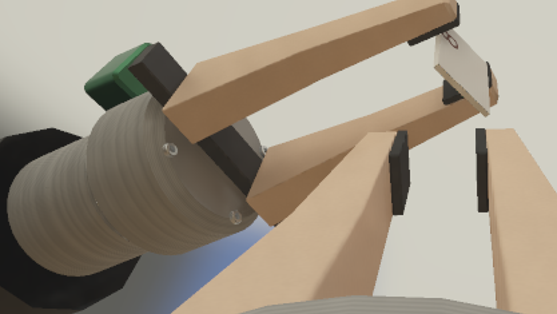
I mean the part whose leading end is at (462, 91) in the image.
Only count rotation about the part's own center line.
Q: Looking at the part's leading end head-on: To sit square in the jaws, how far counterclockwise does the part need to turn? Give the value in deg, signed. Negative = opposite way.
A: -16
